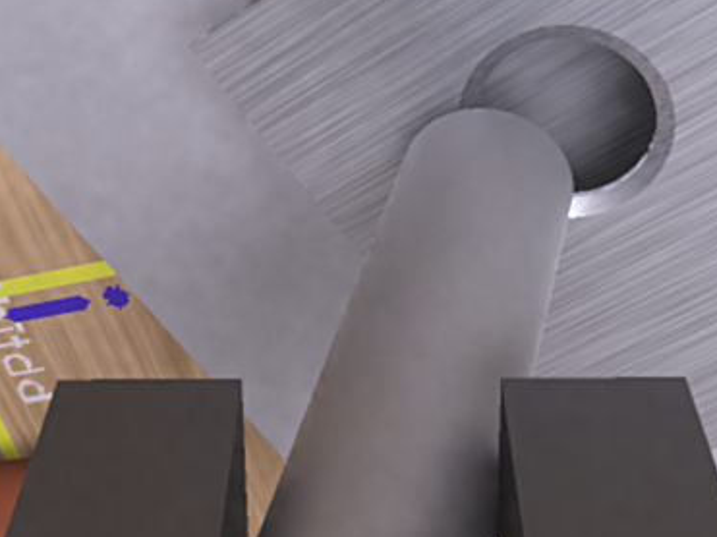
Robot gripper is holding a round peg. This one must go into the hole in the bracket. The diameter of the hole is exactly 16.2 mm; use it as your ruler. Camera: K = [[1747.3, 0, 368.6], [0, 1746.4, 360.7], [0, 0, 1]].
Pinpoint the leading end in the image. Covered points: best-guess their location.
(487, 181)
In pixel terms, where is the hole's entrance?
(565, 124)
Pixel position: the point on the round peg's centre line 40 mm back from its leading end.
(403, 456)
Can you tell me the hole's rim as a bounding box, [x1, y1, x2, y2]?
[475, 42, 656, 201]
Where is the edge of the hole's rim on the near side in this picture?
(580, 43)
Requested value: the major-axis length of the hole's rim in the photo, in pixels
182 px
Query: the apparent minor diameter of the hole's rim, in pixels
159 px
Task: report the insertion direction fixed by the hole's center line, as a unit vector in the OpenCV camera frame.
[0.15, -0.59, 0.79]
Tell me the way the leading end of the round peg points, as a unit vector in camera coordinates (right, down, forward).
[0.21, -0.59, 0.78]
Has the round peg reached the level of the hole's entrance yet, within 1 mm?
yes
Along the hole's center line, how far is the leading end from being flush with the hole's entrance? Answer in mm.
0.6 mm
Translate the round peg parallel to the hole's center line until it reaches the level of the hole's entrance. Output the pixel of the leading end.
(488, 178)
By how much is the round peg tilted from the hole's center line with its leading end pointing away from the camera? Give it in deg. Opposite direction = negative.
-0.7
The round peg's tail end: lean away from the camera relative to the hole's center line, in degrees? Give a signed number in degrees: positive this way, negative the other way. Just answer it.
0.7
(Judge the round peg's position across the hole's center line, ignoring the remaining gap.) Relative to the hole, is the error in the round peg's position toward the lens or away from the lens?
Away from the lens
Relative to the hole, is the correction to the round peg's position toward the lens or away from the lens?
Toward the lens
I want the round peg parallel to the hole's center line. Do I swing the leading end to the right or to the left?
left
